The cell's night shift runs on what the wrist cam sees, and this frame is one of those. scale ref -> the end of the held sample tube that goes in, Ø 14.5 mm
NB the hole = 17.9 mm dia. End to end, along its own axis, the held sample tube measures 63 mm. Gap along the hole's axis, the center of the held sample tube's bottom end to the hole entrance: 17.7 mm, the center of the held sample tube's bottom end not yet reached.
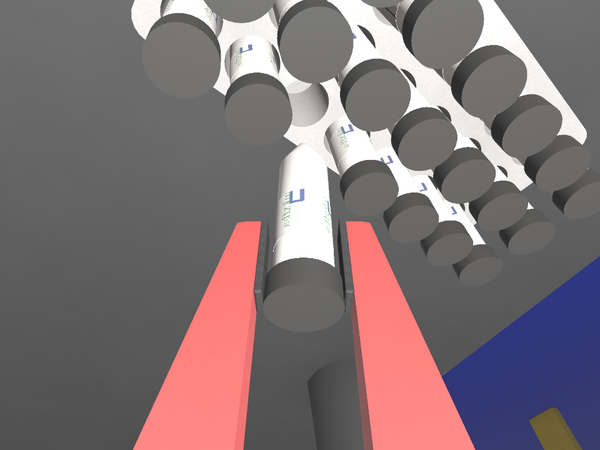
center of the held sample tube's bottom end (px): (303, 147)
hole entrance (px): (303, 103)
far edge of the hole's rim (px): (309, 125)
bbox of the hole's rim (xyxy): [278, 78, 328, 126]
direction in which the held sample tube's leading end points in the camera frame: [0.01, -0.68, 0.74]
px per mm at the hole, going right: 2.9
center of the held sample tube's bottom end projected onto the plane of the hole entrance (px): (296, 121)

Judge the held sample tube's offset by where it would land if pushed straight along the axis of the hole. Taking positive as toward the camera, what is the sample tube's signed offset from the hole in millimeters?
-5.7 mm

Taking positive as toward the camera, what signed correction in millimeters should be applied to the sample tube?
+5.7 mm

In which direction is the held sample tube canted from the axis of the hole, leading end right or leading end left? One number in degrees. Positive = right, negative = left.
+7.8

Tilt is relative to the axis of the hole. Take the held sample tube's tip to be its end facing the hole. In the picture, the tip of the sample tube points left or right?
right
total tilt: 7.9°
